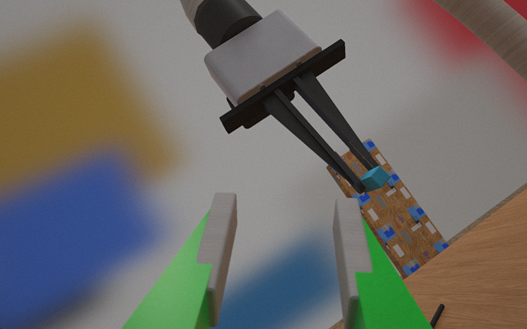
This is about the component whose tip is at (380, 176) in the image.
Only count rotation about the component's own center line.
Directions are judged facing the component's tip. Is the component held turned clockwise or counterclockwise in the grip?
Counterclockwise
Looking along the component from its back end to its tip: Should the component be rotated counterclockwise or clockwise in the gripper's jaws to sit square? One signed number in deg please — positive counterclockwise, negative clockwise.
+12
